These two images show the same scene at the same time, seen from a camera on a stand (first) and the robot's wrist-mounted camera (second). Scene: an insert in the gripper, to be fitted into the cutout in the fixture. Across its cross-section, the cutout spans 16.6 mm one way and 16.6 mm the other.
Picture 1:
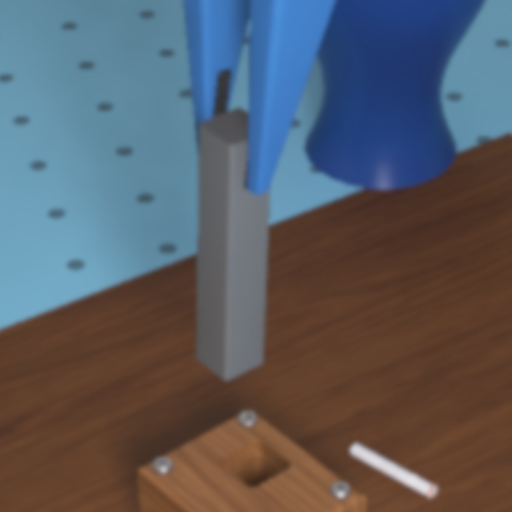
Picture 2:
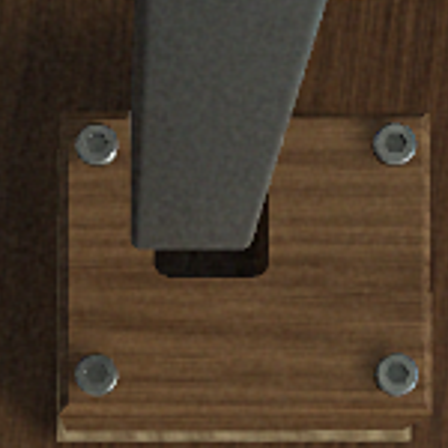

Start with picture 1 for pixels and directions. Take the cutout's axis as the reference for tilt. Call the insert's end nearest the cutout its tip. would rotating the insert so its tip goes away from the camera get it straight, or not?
yes
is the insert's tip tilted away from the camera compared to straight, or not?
no
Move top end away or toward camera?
toward
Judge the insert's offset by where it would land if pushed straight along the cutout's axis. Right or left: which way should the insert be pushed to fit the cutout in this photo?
It should be pushed to the right.
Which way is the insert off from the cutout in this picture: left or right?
left
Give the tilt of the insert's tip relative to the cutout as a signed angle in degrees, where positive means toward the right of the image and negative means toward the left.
-2.4°
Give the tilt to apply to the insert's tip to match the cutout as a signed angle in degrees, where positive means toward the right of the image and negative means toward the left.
+2.4°
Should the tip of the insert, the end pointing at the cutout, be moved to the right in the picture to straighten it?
Yes
